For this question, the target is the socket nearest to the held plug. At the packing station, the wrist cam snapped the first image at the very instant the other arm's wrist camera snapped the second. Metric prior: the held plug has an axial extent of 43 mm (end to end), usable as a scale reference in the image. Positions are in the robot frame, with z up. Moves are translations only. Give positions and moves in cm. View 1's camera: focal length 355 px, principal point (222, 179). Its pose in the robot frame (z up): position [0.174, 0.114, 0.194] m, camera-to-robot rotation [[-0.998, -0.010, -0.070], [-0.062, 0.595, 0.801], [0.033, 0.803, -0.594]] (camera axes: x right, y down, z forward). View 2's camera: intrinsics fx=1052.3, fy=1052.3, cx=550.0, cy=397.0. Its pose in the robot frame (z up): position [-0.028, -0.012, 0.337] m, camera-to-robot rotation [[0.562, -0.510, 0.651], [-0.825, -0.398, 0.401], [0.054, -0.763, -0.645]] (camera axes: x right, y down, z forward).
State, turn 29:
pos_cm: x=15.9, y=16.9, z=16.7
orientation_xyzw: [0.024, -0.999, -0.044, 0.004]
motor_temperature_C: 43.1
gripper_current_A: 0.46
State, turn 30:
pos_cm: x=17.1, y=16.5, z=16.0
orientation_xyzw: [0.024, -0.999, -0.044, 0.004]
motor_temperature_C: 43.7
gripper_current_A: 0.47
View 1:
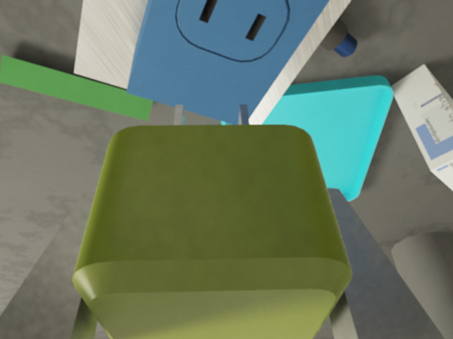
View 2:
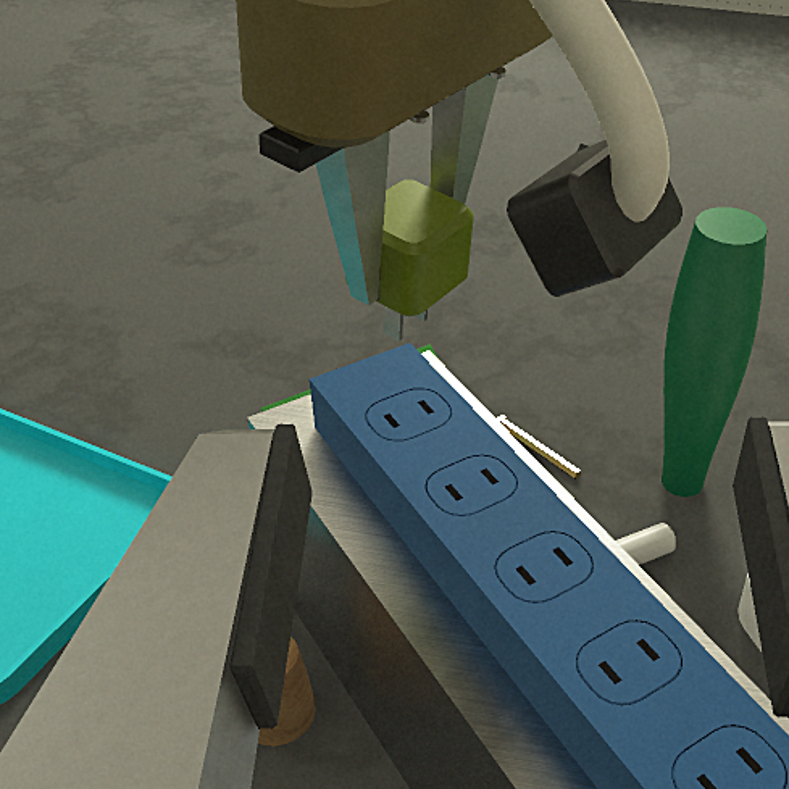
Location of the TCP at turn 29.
x=15.9, y=16.9, z=16.7
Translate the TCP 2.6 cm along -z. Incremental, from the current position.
x=0.0, y=0.0, z=-2.6
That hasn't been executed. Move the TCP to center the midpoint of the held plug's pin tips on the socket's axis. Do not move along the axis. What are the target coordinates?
x=16.6, y=16.0, z=16.0
